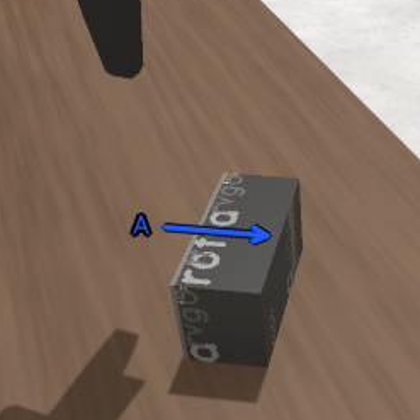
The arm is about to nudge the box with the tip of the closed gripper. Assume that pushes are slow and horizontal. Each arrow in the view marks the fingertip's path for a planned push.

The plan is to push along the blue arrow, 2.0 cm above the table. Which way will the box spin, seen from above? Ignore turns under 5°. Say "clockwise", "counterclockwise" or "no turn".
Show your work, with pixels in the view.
The push goes from (165, 227) to (267, 235).
In the view, it goes mostly right.
The center of mass is at (244, 264). Projected to the push's height, it's at (243, 254).
The push's line passes above the center of mass.
Pushing right, above the center of mass, turns it clockwise.
Answer: clockwise
